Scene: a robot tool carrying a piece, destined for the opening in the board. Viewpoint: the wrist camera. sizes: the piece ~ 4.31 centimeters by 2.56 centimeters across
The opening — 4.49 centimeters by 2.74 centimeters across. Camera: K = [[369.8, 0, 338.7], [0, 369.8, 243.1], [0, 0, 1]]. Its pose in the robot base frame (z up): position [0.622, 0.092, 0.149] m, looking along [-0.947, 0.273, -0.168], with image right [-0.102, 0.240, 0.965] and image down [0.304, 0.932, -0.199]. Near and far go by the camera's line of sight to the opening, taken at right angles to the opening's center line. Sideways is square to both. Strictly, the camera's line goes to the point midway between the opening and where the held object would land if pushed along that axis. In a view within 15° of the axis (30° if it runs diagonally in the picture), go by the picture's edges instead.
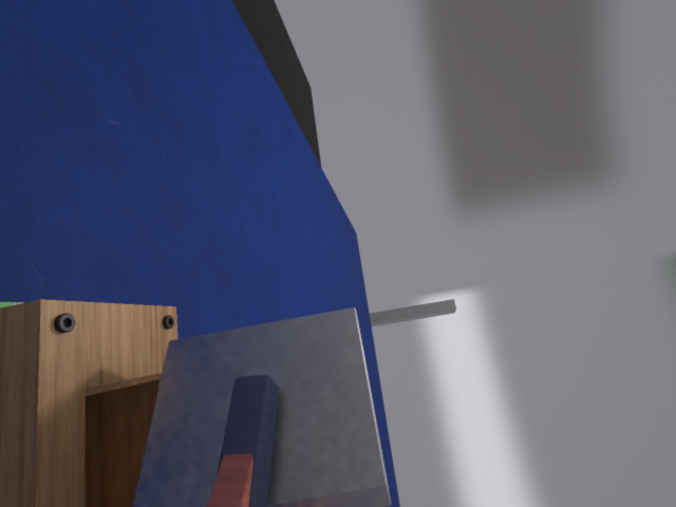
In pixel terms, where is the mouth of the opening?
(135, 473)

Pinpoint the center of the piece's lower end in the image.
(174, 435)

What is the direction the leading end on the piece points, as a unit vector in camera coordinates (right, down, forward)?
[-0.98, 0.18, 0.02]

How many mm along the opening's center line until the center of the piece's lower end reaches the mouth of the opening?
12.5 mm

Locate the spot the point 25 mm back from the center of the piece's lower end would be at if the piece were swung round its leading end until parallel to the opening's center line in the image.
(260, 424)

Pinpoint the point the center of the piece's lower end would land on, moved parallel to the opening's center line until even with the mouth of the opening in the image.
(134, 440)

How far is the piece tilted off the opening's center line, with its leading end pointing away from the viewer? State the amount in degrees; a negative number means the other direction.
-8

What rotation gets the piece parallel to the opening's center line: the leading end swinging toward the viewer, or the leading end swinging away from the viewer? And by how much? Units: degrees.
8° away

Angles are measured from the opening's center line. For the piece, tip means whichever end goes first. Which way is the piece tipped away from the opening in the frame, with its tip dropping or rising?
dropping

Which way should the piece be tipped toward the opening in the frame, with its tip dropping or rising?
rising

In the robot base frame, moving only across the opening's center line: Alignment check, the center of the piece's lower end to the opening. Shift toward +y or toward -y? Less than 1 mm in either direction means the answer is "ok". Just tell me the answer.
+y

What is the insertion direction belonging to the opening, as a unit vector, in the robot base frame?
[0.00, 0.00, -1.00]

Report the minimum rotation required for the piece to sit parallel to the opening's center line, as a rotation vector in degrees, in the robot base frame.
[4, 8, 0]

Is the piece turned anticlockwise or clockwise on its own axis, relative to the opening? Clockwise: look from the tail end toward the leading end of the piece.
Clockwise

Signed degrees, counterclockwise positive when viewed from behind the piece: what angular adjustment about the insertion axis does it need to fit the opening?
+30
